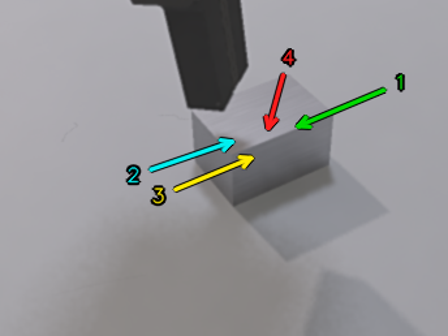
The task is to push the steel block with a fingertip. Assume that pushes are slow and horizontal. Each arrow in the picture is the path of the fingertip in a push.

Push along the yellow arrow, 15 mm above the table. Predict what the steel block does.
It slides, and turns counterclockwise by about 20° (seen from above).
